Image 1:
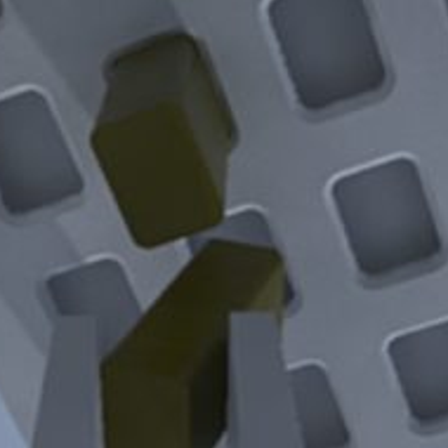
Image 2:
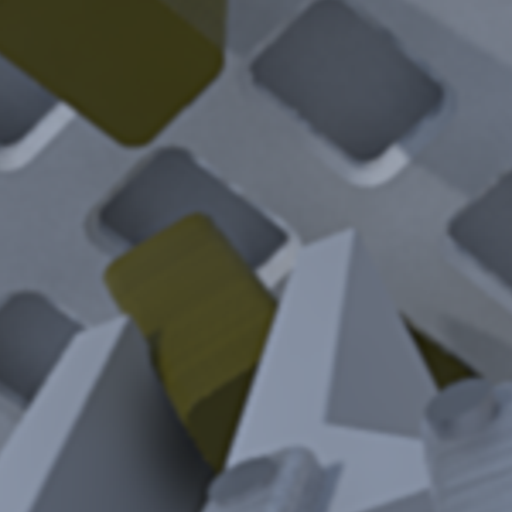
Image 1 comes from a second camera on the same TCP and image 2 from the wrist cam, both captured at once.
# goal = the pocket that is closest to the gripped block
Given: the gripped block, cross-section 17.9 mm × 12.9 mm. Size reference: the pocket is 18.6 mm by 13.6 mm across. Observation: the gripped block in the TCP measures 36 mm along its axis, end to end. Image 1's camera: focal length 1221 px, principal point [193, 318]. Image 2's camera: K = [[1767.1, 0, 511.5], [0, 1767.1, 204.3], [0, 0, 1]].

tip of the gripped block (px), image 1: [242, 295]
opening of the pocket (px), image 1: [240, 272]
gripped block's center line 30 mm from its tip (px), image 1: [162, 402]
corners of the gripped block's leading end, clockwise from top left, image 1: [202, 235], [284, 249], [281, 353], [203, 337]
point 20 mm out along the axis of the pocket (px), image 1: [239, 331]
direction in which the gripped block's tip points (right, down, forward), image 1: [0.38, -0.49, 0.78]
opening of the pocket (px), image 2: [194, 237]
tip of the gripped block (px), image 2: [192, 304]
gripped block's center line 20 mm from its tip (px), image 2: [241, 377]
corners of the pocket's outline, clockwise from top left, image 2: [86, 228], [169, 147], [299, 247], [217, 322]
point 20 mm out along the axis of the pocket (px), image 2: [185, 344]
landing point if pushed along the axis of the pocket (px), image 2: [196, 248]
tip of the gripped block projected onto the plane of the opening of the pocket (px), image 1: [243, 264]
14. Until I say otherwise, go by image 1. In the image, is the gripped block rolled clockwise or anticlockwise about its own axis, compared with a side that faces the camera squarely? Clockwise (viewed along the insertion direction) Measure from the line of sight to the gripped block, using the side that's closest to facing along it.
anticlockwise
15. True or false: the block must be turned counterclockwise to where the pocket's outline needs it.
True
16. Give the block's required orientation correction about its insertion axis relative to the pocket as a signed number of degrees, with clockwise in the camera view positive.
-21°
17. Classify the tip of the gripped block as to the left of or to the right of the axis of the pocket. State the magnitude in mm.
right, 0.5 mm
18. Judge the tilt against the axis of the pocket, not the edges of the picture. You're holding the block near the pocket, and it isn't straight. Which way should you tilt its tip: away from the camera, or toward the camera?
away
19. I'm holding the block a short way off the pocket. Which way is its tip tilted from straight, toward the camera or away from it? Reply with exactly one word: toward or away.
toward
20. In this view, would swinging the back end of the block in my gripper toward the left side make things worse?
Yes
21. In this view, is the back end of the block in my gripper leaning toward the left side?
Yes
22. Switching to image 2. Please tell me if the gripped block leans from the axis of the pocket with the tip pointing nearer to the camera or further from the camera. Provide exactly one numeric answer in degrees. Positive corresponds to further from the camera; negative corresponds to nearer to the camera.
14
